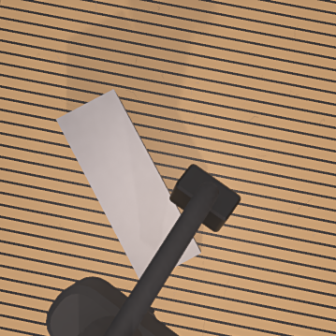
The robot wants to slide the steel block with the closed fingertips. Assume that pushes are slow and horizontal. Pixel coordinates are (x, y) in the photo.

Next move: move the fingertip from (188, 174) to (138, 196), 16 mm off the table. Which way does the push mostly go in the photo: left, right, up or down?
left

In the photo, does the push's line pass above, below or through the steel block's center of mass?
Below it

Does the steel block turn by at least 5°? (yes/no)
yes
